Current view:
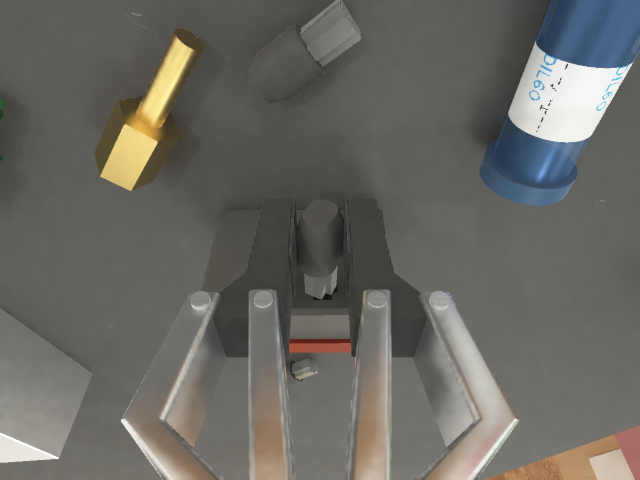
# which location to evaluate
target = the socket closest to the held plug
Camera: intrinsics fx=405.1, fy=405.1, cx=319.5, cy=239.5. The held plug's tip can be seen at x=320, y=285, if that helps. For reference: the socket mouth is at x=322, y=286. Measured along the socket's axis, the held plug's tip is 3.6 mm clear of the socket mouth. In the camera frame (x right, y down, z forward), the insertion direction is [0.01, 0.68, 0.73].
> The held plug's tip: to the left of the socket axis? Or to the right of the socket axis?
left
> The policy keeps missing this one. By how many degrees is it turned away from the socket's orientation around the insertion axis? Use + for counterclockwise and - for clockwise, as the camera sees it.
-26°
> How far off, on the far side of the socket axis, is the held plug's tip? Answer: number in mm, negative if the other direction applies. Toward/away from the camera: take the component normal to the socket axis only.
-2.0
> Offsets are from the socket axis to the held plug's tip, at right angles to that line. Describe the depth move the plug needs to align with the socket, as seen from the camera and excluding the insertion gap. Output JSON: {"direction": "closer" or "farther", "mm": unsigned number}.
{"direction": "farther", "mm": 2.0}
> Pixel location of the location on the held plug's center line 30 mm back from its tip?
x=320, y=227
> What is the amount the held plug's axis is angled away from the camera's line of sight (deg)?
37°
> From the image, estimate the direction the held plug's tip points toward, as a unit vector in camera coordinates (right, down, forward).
[0.00, 0.69, 0.73]
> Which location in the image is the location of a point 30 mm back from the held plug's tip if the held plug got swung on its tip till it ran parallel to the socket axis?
x=319, y=228
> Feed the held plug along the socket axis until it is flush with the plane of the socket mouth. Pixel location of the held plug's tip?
x=320, y=290
